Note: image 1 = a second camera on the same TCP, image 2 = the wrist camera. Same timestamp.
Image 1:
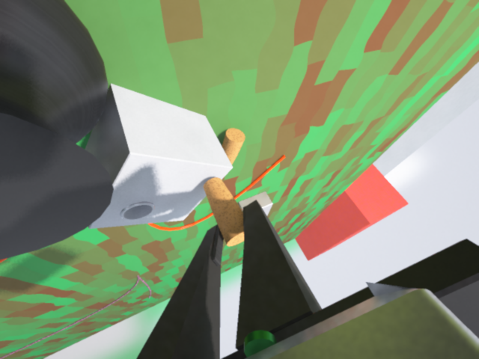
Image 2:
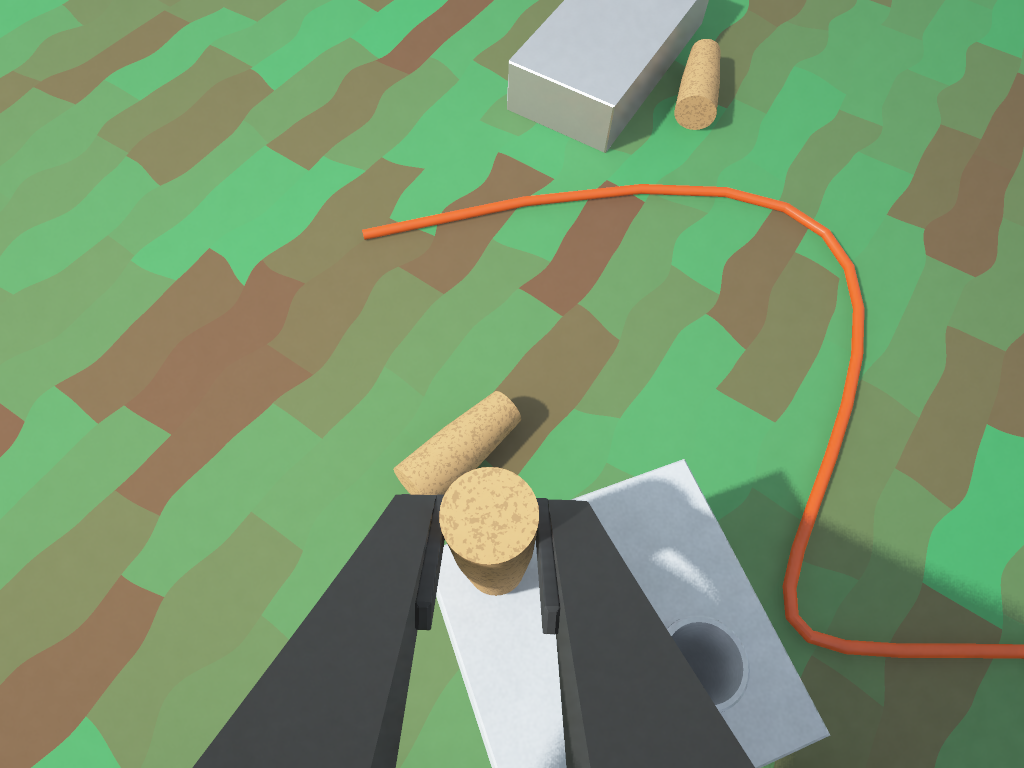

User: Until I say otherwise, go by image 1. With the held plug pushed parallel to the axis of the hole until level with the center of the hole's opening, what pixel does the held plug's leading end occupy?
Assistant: [211, 181]
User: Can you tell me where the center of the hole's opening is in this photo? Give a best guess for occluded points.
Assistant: [138, 212]
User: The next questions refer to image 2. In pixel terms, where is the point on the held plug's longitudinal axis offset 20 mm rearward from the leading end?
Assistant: [492, 538]
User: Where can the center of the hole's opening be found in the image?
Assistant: [704, 662]
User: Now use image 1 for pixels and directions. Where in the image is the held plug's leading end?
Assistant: [212, 183]
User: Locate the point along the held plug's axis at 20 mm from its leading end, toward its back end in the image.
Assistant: [228, 214]
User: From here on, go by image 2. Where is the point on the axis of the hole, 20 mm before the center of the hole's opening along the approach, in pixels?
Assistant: [740, 645]
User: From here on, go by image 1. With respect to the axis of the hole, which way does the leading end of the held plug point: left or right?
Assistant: Left
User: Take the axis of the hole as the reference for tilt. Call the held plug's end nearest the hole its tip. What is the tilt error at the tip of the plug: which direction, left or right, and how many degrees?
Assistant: Left, 2°
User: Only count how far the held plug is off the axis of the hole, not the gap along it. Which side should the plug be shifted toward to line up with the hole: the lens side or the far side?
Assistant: the far side
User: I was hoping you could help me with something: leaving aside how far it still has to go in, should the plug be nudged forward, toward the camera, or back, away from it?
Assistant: back
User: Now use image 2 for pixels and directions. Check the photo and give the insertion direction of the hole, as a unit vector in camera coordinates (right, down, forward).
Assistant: [-0.04, 0.47, 0.88]
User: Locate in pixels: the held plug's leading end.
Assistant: [496, 566]
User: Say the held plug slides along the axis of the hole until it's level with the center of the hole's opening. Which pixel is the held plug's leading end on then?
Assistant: [495, 568]
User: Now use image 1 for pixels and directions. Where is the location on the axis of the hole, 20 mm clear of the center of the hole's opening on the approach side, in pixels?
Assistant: [147, 248]
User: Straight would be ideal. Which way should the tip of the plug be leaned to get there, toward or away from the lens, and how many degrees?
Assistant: Toward the lens, 3°
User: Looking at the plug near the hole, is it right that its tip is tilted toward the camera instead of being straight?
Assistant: No
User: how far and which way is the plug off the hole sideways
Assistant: 40.3 mm right
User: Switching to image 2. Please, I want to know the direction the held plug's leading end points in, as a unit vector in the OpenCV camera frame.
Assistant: [0.01, 0.45, 0.89]
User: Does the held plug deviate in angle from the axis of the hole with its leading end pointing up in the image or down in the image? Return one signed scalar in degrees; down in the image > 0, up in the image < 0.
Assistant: -1
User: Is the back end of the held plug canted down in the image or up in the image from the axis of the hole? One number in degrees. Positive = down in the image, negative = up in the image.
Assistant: 1
